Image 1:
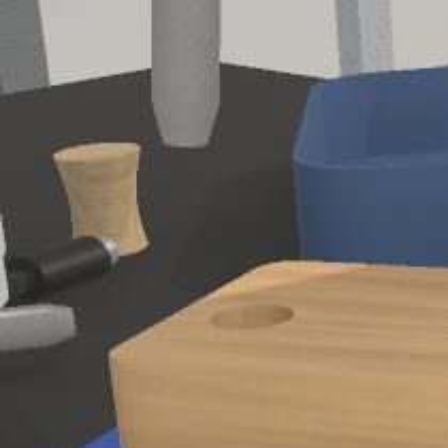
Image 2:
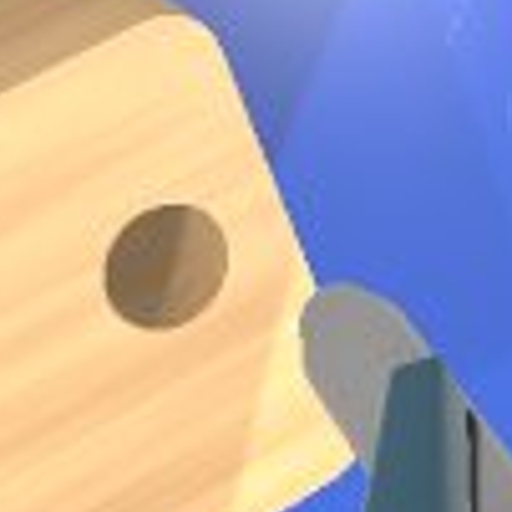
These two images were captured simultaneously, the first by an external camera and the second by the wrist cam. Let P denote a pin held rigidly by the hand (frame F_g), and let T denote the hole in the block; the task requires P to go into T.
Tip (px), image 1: [185, 143]
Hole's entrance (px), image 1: [252, 316]
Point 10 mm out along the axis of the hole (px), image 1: [246, 257]
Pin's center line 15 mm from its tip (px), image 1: [186, 45]
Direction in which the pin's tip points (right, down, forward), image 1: [-0.04, 0.93, 0.37]
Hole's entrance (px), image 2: [166, 267]
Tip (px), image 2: [333, 316]
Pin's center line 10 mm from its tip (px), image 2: [370, 368]
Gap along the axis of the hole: 29 mm
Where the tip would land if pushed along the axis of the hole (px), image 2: [229, 218]
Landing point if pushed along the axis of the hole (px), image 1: [204, 316]
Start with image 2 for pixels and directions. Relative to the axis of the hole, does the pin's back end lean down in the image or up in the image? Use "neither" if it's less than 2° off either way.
Down
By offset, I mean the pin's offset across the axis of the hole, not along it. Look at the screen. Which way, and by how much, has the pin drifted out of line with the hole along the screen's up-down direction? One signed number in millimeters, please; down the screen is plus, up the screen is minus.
-4 mm
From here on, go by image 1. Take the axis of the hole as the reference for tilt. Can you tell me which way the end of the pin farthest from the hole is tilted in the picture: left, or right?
Right
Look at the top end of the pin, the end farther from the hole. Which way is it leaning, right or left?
Right
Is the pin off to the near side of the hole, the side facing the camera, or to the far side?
far
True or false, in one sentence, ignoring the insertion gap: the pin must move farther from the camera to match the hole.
False, it must not move farther from the camera.
